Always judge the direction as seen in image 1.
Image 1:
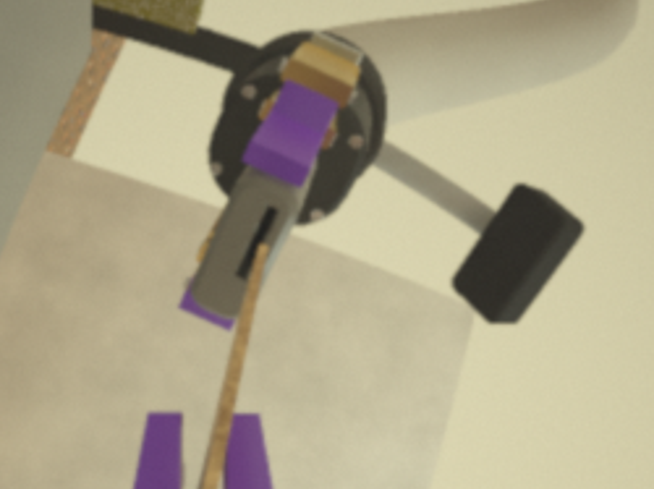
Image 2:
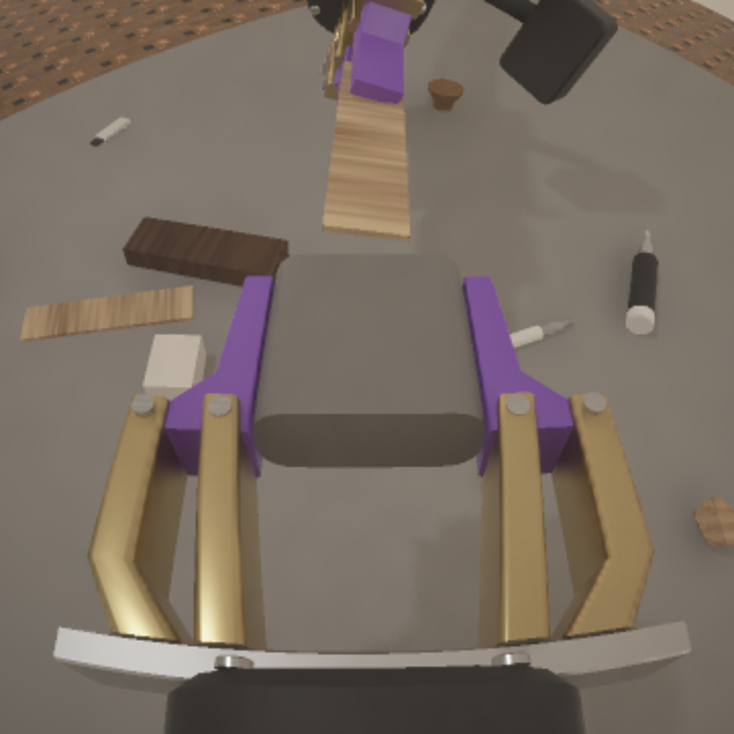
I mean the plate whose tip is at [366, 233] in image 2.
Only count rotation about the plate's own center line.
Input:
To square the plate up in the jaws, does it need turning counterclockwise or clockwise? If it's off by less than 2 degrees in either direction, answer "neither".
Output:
counterclockwise
